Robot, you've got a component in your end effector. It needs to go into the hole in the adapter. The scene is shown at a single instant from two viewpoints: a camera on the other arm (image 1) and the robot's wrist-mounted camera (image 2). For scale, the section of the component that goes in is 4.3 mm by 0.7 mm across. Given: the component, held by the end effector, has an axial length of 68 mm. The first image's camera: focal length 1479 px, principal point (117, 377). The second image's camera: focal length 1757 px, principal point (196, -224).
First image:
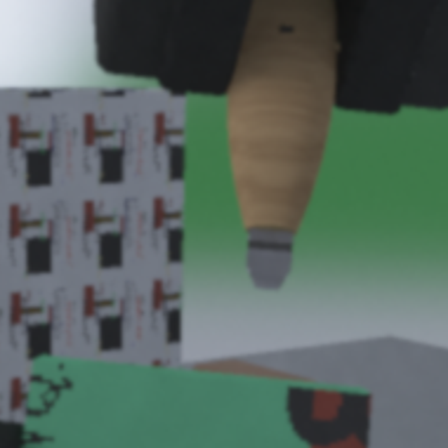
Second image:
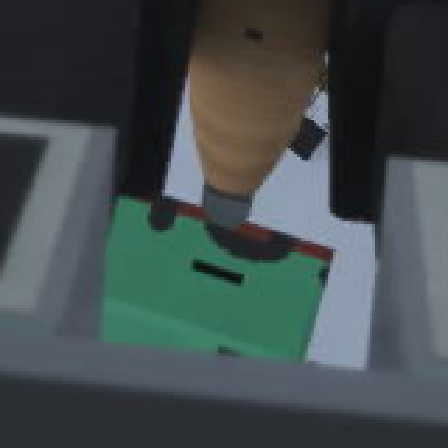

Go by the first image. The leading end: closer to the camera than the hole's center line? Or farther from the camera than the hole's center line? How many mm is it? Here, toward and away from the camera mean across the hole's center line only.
Closer, 1.4 mm
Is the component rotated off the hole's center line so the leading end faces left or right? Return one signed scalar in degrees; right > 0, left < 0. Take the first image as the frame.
+1
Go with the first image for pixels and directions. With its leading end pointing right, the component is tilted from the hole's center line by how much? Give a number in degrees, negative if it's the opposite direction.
+1
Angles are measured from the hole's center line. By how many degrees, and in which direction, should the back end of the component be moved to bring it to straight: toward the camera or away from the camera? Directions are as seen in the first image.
5°, toward the camera
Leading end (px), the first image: (267, 289)
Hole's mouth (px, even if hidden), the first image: (260, 392)
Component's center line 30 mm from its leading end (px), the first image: (285, 19)
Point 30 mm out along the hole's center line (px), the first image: (287, 100)
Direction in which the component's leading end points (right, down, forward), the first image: [-0.10, 0.94, -0.34]
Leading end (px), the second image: (222, 224)
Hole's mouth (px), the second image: (217, 272)
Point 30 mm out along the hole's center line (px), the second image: (260, 71)
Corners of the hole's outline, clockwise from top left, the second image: (194, 259), (244, 275), (240, 285), (190, 269)
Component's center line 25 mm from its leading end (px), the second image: (261, 21)
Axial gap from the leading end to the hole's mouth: 9.8 mm
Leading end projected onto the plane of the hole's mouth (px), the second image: (209, 284)
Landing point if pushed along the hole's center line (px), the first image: (258, 388)
